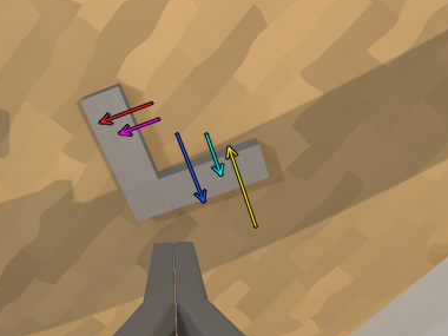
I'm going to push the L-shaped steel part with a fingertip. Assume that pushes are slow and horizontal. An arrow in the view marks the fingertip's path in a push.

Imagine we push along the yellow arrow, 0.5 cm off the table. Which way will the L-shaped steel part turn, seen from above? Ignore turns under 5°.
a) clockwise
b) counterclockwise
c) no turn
b
